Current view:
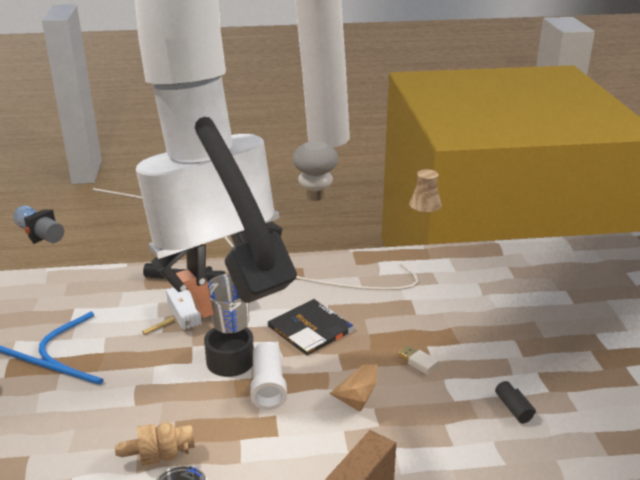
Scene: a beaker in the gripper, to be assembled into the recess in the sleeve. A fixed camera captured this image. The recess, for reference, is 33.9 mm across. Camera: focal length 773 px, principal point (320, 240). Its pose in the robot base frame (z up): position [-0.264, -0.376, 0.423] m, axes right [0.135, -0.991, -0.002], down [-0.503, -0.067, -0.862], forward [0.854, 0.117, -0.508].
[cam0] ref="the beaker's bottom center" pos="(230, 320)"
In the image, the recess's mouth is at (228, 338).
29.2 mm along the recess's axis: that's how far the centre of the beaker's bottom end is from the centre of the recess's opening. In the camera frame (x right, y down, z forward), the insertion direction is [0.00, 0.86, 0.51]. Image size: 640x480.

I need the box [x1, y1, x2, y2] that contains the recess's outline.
[208, 325, 248, 350]
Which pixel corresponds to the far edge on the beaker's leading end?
(230, 308)
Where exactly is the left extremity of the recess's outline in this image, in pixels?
(208, 339)
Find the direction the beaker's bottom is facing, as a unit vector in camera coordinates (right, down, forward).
[0.01, 0.82, 0.58]
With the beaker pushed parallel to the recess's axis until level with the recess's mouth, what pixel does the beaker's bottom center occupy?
(233, 349)
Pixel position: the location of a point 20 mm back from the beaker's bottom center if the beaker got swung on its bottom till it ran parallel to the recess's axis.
(229, 300)
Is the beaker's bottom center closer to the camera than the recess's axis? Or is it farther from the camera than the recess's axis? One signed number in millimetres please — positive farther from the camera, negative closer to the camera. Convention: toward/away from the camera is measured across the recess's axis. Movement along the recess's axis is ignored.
-15.7
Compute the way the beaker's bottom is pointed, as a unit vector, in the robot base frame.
[0.08, 0.00, -1.00]
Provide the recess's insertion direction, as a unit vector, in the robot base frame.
[0.00, 0.00, -1.00]
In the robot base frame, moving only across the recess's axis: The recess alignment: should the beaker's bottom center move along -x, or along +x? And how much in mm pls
14.2 mm +x
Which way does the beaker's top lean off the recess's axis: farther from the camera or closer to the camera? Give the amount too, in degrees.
4.7° closer
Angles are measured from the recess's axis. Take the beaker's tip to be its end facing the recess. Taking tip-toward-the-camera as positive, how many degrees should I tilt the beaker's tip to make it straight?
4.7 degrees
